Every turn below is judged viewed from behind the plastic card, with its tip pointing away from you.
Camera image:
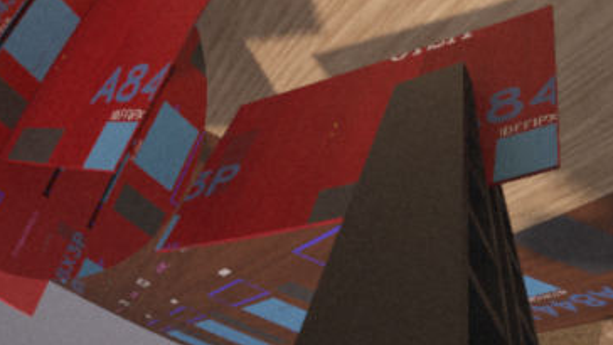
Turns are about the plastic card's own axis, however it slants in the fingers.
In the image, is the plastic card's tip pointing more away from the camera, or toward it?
away
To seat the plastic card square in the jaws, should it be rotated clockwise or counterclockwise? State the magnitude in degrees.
0 deg
